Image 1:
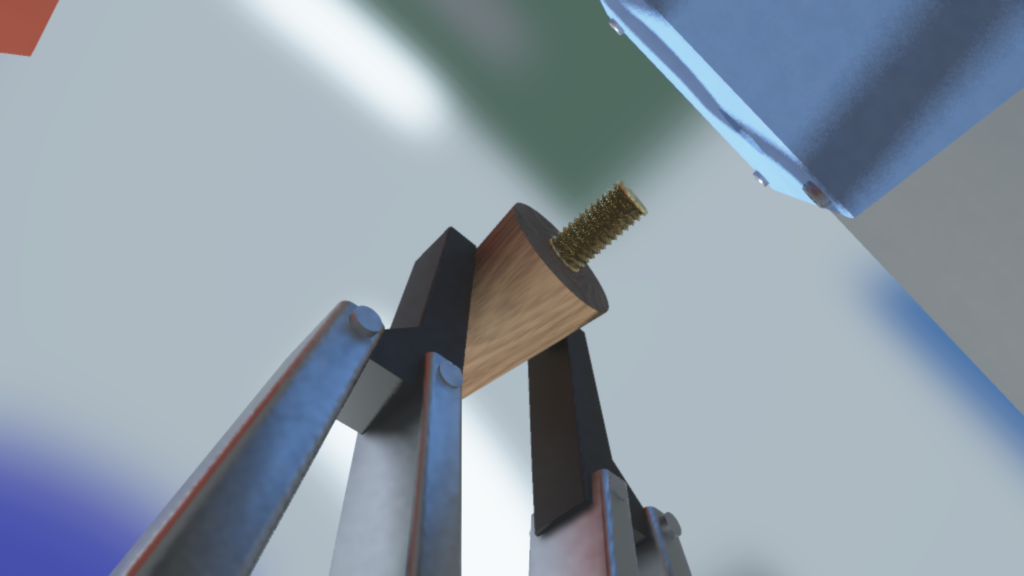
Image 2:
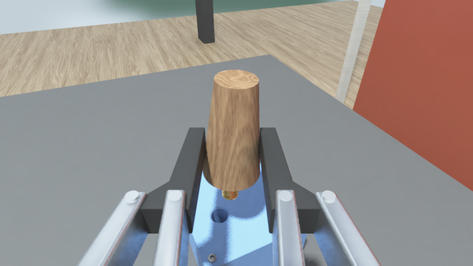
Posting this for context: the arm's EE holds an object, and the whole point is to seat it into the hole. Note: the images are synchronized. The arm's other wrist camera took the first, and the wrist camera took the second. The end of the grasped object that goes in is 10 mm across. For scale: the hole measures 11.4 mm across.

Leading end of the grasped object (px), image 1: (634, 195)
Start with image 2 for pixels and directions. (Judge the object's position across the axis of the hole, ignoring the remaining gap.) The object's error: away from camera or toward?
Toward the camera.
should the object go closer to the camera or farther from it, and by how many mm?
farther from the camera, 4 mm
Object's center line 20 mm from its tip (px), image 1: (564, 255)
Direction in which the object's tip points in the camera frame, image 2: [-0.05, 0.80, 0.59]
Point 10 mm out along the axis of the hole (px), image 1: (702, 165)
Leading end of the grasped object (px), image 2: (230, 194)
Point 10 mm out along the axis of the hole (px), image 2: (219, 204)
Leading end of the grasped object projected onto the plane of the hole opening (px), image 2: (230, 218)
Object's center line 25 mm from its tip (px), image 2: (231, 163)
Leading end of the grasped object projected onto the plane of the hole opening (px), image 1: (725, 111)
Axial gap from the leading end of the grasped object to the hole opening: 24 mm
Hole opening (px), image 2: (219, 214)
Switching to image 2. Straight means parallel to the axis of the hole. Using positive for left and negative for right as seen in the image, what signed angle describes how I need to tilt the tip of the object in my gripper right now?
-2.9°
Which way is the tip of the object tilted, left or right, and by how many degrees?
Left, 2.9 degrees
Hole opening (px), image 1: (740, 131)
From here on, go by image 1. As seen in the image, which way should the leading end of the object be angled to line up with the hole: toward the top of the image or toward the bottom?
top
